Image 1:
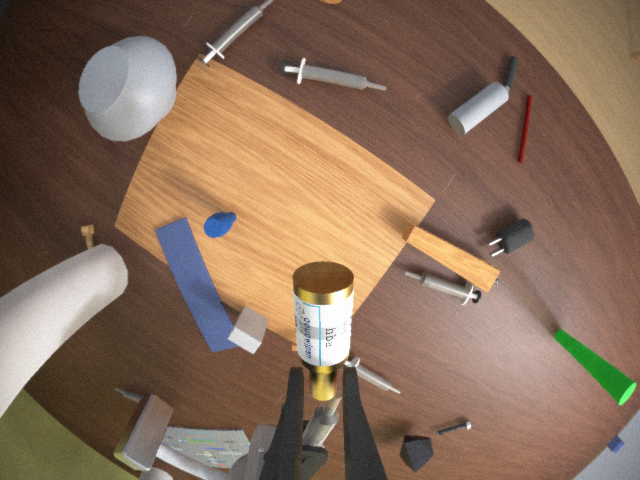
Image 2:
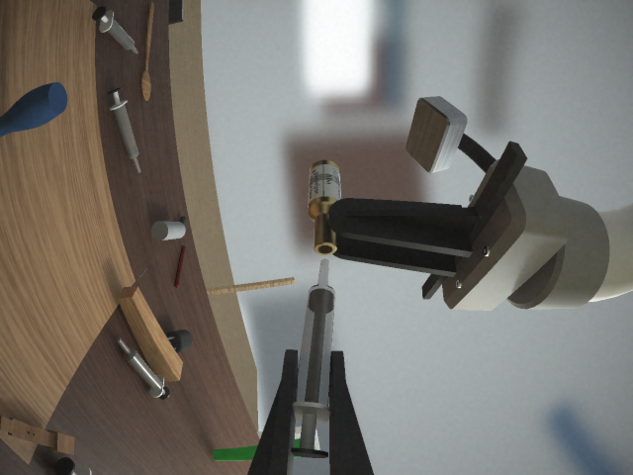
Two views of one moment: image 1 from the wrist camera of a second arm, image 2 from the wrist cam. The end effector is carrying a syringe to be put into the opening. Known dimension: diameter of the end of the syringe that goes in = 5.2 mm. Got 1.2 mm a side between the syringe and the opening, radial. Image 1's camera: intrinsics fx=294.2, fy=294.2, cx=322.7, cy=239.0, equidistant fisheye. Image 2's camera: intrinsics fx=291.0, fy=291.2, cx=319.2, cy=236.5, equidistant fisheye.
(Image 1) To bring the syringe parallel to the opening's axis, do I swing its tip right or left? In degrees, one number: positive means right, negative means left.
-13
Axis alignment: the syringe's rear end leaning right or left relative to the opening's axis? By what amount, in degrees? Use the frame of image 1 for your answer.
13° left
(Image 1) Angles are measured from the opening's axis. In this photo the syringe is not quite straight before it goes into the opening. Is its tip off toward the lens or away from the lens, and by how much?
Toward the lens, 4°
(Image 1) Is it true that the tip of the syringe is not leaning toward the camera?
No
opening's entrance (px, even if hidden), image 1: (323, 390)
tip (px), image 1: (337, 394)
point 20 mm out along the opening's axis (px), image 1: (323, 414)
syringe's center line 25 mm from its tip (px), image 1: (324, 418)
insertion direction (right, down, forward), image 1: [0.00, -0.91, -0.42]
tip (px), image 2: (325, 261)
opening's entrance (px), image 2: (325, 249)
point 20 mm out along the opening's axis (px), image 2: (325, 285)
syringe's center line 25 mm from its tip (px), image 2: (321, 301)
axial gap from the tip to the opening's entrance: 3 mm
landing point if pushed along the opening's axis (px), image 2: (325, 256)
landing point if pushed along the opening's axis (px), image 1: (337, 390)
